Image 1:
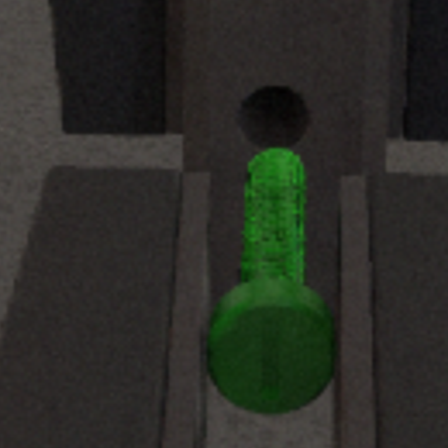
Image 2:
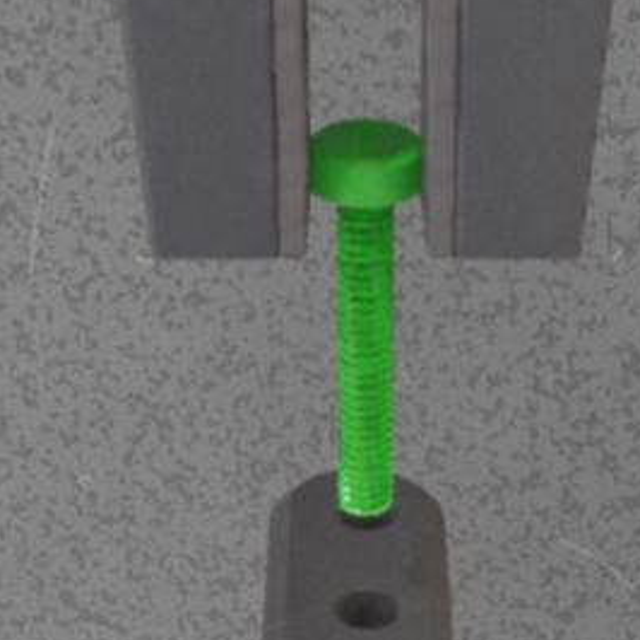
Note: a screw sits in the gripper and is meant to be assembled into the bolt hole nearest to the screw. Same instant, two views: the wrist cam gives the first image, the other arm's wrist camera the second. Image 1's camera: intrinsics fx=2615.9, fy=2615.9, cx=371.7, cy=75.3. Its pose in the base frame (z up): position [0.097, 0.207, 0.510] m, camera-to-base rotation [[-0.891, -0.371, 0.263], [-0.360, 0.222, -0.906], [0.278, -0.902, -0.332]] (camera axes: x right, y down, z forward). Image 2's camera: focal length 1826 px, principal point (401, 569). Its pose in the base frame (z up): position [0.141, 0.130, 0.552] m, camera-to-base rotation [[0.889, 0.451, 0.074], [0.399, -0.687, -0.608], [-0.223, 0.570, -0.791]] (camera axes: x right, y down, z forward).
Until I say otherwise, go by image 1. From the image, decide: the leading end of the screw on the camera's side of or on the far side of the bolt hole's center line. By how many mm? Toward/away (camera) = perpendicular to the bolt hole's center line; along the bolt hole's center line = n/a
0 mm
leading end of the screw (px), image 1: (275, 174)
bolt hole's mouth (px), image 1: (274, 119)
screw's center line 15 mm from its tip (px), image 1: (273, 266)
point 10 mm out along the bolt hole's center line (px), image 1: (272, 173)
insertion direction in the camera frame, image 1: [-0.03, -0.35, 0.94]
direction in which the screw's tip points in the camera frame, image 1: [-0.02, -0.34, 0.94]
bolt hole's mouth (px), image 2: (368, 607)
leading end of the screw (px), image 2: (365, 501)
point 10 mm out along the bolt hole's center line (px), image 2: (368, 498)
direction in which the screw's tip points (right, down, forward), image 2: [-0.01, 0.80, 0.59]
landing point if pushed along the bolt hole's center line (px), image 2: (365, 605)
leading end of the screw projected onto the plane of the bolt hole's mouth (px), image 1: (277, 122)
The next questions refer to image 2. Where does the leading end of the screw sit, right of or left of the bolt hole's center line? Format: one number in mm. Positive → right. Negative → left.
0
